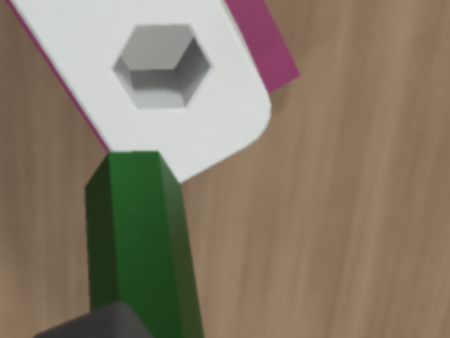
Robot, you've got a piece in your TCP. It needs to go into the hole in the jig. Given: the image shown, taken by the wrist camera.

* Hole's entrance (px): x=162, y=69
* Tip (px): x=132, y=186
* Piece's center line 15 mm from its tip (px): x=139, y=250
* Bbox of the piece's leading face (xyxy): [87, 150, 178, 220]
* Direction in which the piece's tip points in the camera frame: [-0.07, -0.74, 0.67]
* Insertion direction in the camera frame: [-0.09, -0.64, 0.76]
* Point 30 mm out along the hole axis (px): x=184, y=158
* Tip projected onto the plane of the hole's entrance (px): x=124, y=137
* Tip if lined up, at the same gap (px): x=173, y=115
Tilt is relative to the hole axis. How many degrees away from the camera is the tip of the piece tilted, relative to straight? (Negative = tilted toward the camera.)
-7°
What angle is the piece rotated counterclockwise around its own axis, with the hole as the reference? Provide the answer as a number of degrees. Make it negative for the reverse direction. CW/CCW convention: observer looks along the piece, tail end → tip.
-1
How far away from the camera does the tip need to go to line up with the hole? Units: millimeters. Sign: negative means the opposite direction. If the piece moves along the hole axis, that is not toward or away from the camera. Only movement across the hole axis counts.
-10.0
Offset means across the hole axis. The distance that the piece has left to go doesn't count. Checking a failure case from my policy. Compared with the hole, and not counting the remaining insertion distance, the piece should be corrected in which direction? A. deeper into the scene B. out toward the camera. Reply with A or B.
B
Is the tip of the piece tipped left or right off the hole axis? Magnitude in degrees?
3° right
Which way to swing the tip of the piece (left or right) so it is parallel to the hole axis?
Left
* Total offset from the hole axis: 12.8 mm
